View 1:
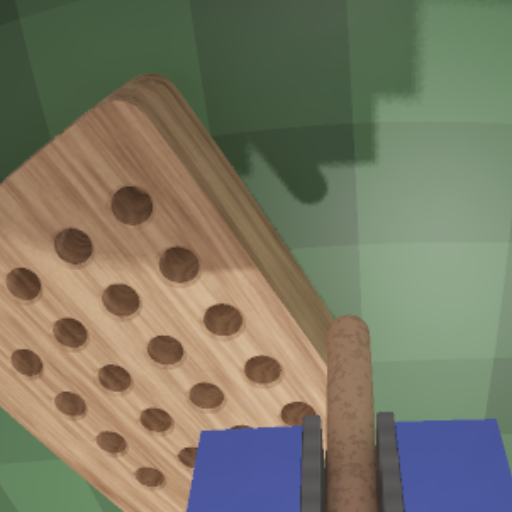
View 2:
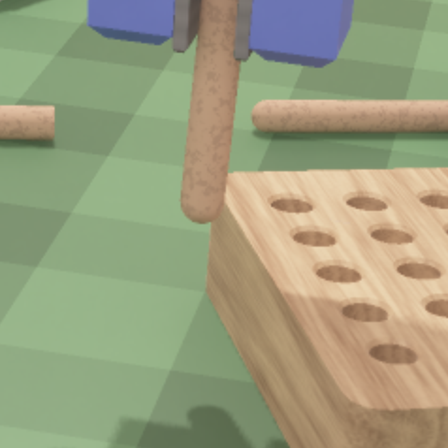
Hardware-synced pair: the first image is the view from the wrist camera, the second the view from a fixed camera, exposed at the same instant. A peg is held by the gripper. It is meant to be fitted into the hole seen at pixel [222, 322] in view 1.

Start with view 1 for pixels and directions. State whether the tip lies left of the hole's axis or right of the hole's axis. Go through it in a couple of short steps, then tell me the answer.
Tip at (348, 322), hole at (222, 322)
Gap along the axis ≈ 4.9 mm
Pushed straight in, it lands at (347, 303)
Its miss has a component of 123.2 px right
Scale that way ≈ 6.68 px/mm
Offset = 123.2 / 6.68 = 18.4 mm
So: Right
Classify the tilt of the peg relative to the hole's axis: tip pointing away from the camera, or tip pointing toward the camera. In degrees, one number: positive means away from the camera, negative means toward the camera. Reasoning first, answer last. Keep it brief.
Tip at (348, 322)
30 mm back along its center line: (351, 499)
If it were straight, that would be at (356, 484)
The difference has a component of 16.2 px away from the camera
At about 5.99 px/mm, that's 16.2 / 5.99 = 2.7 mm
Its rear end leans asin(2.7 / 30) = 5° that way, so its tip points toward the camera
So: -5
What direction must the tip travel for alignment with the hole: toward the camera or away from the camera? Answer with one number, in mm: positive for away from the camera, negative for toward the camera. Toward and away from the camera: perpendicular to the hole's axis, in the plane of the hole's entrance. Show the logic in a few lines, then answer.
View 1: tip at (348, 322), hole at (222, 322)
View 2: tip at (199, 222), hole at (339, 271)
Let g be the gap along the axis, d the offset away from view 1's camera, and s the offset to the right in view 1
s ≈ 18.4 mm
In view 1 it looks -3.9 mm out along the axis: 0.58 g + 0.8 d - 0.14 s = -3.9
In view 2 it looks 4.3 mm out along the axis: 0.91 g + 0.4 d + 0.11 s = 4.3
Solving: g = 4.7 mm, d = -5.1 mm
So: 5.1
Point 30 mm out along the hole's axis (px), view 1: (192, 469)
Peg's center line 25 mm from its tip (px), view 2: (220, 35)
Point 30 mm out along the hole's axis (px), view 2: (365, 54)
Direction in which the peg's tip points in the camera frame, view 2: [-0.12, 0.89, 0.44]
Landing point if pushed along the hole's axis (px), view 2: (197, 256)
